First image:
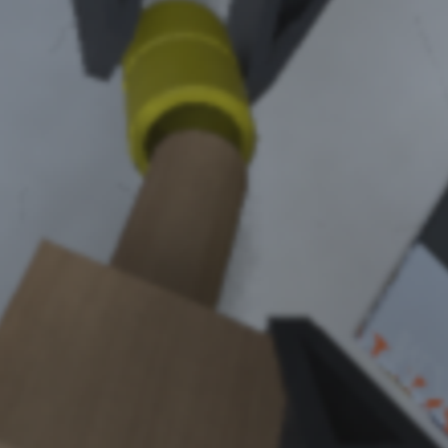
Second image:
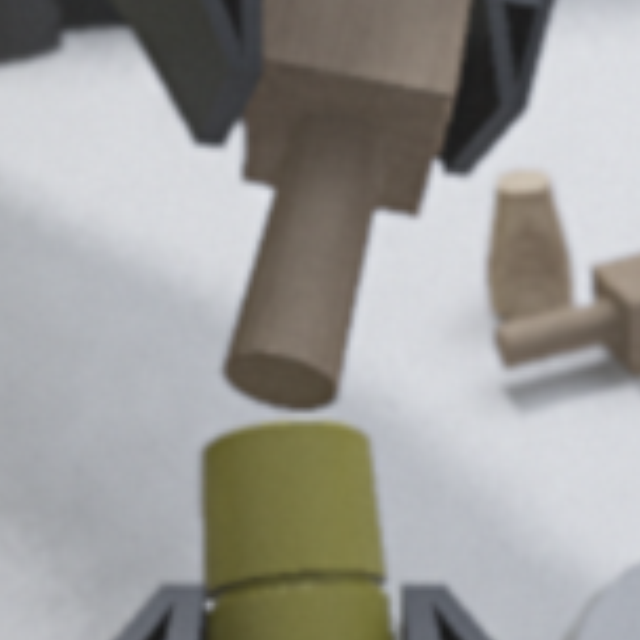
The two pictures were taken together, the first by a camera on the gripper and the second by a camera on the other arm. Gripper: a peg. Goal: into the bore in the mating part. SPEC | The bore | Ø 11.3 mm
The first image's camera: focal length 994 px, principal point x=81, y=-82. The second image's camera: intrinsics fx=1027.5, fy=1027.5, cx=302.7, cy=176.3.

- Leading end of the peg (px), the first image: x=199, y=173
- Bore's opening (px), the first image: x=193, y=144
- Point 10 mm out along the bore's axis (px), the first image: x=203, y=199
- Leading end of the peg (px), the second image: x=279, y=383
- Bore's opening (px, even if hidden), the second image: x=285, y=445
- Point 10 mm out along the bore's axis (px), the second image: x=277, y=336
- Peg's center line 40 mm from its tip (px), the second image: x=357, y=66
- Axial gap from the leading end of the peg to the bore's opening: 5.5 mm
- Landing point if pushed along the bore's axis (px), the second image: x=284, y=445
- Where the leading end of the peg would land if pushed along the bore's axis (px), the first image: x=194, y=143

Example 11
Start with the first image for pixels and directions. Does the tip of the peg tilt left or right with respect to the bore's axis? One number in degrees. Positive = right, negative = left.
17.8

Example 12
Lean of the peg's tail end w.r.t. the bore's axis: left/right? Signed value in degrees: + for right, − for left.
-17.8

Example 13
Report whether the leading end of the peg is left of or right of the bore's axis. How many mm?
Right, 0.1 mm

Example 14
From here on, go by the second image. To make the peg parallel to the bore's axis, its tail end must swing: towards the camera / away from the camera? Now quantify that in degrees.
Towards, 7.2 degrees

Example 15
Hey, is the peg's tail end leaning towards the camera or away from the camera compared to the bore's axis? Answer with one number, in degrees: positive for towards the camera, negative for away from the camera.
-7.2
